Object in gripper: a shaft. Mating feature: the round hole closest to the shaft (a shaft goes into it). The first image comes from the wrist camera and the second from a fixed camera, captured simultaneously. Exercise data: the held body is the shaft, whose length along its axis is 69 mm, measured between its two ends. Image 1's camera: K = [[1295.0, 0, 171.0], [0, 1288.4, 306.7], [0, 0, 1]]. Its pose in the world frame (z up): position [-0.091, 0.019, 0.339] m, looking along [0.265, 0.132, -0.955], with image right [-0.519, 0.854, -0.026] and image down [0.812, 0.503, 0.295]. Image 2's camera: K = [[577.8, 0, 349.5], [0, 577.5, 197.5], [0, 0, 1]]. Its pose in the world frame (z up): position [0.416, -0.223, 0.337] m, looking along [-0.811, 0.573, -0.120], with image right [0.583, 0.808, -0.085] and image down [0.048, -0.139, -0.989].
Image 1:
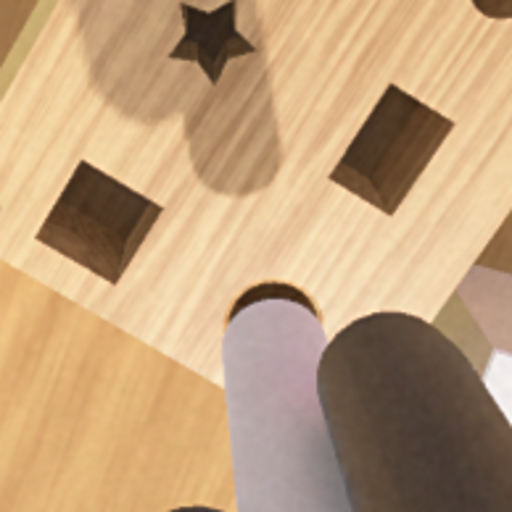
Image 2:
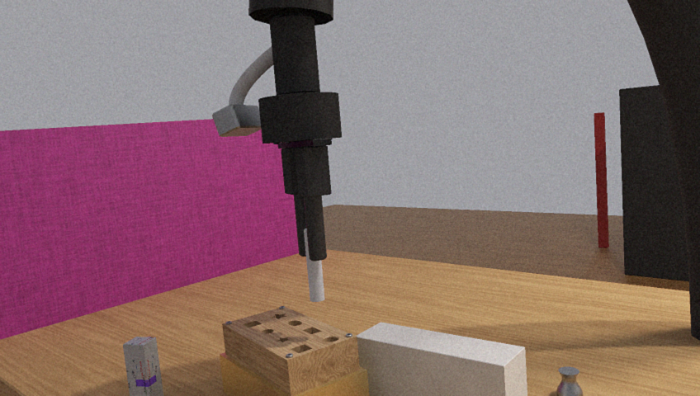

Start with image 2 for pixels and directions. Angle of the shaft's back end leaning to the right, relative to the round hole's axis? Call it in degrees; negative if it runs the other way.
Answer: 0

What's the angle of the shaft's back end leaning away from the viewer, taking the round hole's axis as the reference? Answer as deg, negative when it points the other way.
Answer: 1

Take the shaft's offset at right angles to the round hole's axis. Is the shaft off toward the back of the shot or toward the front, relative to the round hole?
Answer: Toward the back
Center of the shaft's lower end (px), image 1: (274, 350)
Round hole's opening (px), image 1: (273, 326)
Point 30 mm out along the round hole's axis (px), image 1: (283, 391)
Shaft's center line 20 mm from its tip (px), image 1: (286, 404)
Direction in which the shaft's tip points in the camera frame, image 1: [0.00, -0.29, 0.96]
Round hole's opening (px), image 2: (330, 338)
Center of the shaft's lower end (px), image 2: (317, 299)
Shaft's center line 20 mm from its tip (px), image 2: (315, 279)
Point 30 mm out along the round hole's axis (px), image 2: (327, 308)
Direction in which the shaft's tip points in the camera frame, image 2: [0.08, 0.99, 0.10]
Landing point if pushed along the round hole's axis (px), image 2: (321, 339)
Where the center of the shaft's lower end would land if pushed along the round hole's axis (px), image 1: (262, 271)
